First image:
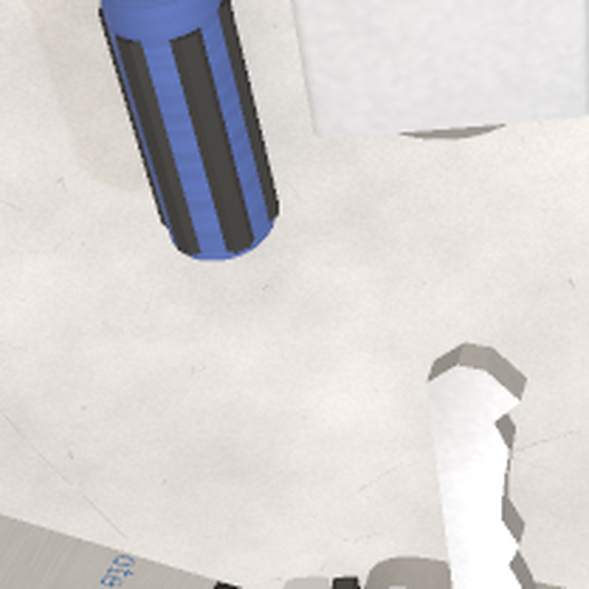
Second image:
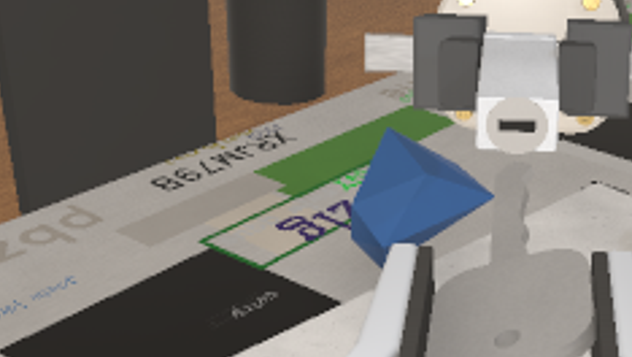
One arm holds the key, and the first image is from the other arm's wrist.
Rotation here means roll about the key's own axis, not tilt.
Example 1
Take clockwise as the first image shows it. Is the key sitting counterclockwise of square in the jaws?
No

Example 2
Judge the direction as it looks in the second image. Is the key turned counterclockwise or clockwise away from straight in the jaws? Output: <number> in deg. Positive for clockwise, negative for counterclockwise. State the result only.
-18.6
